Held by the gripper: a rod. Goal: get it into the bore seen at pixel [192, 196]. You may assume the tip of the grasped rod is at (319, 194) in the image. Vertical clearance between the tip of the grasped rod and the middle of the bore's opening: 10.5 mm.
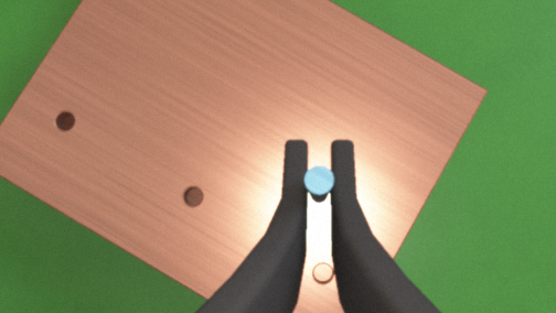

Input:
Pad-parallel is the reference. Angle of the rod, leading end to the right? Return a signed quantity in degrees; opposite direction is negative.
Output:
0

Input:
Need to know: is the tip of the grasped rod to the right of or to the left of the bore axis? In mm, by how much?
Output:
Right, 32.0 mm

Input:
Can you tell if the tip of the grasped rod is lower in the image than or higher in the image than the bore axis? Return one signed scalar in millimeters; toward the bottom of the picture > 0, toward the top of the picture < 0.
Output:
-0.3

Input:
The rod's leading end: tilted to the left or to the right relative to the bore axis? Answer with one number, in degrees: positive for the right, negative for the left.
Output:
0

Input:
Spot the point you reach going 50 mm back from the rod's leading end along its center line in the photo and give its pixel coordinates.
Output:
(319, 185)

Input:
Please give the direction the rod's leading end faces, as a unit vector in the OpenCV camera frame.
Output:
[-0.03, 0.14, 0.99]

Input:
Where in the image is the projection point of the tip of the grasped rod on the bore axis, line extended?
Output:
(184, 195)

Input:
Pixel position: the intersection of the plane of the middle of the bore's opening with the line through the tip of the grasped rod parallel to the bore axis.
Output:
(319, 195)

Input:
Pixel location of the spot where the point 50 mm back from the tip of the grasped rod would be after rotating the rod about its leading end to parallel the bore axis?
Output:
(319, 185)
